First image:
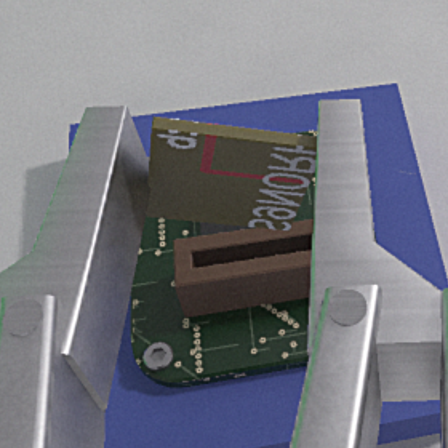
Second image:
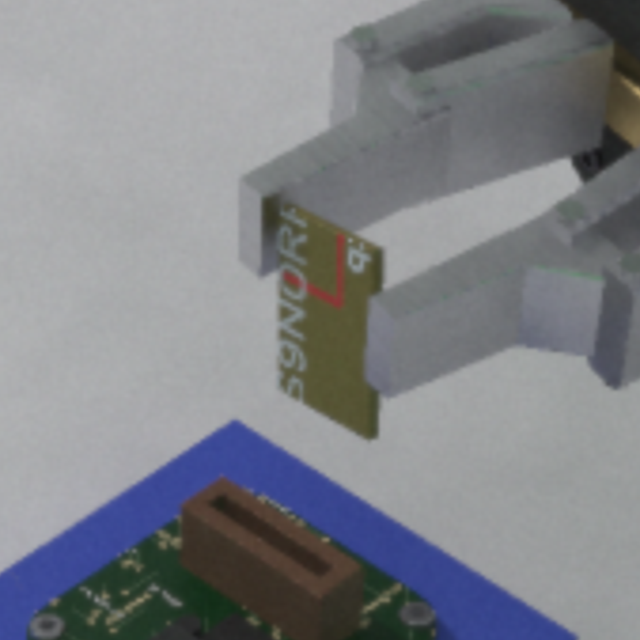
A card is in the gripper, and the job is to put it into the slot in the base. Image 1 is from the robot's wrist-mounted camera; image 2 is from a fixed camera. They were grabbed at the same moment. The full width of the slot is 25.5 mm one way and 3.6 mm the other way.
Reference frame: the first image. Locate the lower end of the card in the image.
(219, 218)
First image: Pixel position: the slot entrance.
(256, 249)
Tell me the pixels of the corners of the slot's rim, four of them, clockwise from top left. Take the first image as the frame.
(190, 251), (319, 231), (322, 247), (191, 267)
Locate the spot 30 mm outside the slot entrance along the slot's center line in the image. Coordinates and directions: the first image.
(242, 163)
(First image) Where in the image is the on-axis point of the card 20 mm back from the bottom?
(231, 169)
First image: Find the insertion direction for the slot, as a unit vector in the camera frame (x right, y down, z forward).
[-0.05, 0.61, 0.79]
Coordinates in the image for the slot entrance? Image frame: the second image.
(271, 534)
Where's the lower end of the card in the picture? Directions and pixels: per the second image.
(327, 413)
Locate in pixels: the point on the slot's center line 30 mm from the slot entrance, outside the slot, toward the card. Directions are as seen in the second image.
(275, 393)
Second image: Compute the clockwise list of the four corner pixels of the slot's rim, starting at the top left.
(208, 503), (223, 492), (335, 565), (320, 576)
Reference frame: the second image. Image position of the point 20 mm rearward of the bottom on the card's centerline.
(329, 297)
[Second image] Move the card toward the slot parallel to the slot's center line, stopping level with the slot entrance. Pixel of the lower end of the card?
(322, 528)
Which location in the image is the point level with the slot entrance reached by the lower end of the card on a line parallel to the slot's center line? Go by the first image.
(234, 285)
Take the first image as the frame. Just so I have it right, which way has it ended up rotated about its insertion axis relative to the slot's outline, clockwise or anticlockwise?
Clockwise
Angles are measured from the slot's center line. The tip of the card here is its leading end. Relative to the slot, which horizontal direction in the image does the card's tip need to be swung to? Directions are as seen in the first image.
Right
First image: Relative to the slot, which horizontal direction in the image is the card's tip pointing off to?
Left
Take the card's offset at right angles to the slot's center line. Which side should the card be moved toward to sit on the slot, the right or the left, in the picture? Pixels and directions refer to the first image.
right
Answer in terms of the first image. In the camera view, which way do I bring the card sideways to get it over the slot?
To the right
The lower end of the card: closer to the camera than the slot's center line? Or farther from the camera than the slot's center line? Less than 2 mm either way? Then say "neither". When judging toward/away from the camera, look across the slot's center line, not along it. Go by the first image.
closer
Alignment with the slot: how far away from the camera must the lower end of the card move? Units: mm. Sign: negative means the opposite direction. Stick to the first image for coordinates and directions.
7
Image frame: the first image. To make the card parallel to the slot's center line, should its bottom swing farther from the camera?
no
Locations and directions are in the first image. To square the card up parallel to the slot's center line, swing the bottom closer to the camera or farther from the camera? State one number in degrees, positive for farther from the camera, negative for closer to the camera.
-11.3
